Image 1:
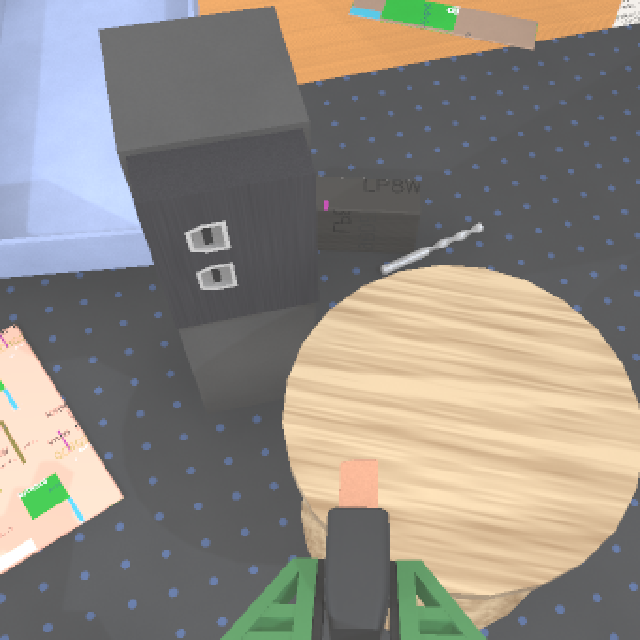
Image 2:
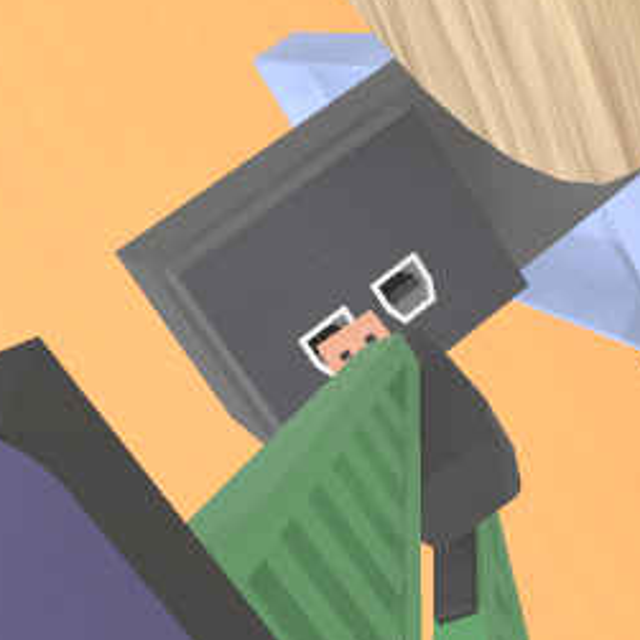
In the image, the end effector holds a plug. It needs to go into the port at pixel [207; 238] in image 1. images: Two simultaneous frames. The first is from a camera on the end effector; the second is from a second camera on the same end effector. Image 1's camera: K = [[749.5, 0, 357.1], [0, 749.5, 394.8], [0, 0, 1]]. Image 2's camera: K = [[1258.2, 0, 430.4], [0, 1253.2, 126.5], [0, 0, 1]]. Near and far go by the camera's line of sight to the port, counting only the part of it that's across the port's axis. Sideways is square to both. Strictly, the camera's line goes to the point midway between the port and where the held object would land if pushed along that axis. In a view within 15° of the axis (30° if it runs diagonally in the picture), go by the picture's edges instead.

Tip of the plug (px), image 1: (358, 469)
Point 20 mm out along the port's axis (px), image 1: (221, 304)
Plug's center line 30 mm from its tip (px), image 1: (356, 619)
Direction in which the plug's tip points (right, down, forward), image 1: [0.02, -0.81, 0.58]
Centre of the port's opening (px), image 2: (336, 344)
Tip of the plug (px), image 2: (356, 348)
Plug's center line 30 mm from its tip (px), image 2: (450, 476)
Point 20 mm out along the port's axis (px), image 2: (373, 360)
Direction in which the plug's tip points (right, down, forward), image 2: [-0.37, -0.28, 0.88]
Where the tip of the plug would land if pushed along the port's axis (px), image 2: (224, 293)
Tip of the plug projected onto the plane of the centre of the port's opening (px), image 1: (284, 193)
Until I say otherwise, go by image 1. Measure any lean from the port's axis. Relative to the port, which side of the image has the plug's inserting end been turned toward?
Right
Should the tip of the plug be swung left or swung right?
It should be swung left.
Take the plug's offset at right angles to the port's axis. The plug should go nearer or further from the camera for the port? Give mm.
Further, 10 mm.
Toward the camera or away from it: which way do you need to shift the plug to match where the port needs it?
Away
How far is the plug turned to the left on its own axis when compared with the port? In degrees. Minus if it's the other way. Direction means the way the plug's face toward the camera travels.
0
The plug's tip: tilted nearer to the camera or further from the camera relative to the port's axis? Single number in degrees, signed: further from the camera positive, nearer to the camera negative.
11
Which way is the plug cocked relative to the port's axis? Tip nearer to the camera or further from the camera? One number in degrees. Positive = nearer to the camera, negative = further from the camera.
-11
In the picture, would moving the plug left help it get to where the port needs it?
Yes
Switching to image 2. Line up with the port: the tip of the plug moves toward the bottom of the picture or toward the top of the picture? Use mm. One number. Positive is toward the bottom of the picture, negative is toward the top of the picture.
1
